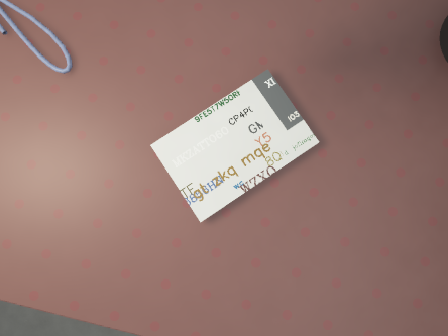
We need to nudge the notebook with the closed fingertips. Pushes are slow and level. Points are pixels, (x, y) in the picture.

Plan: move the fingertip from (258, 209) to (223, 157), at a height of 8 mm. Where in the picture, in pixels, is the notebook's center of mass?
(235, 144)

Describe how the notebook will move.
It slides, and turns clockwise by about 20° (seen from above).
